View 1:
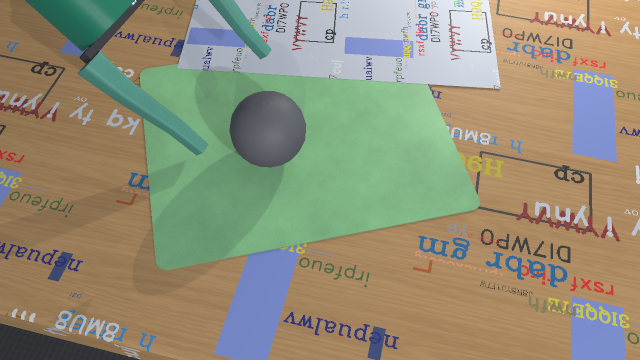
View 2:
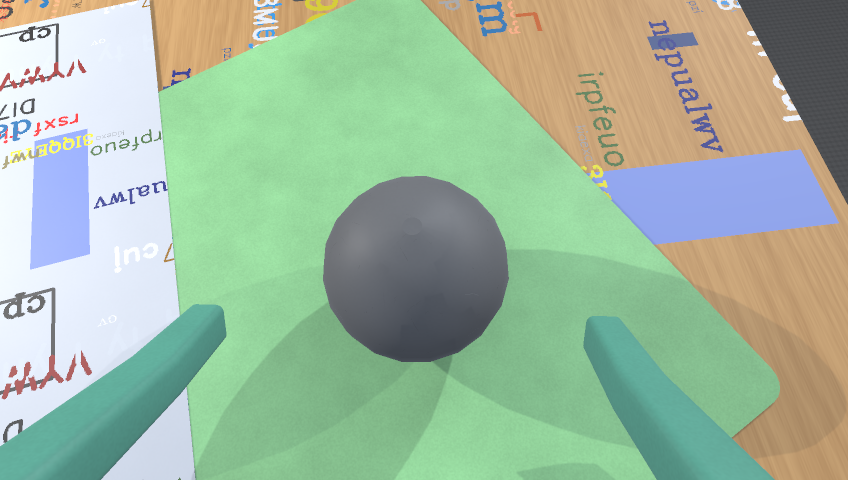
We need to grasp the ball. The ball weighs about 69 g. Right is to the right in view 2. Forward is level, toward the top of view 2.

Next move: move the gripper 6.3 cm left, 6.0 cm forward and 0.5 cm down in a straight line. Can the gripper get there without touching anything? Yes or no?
No
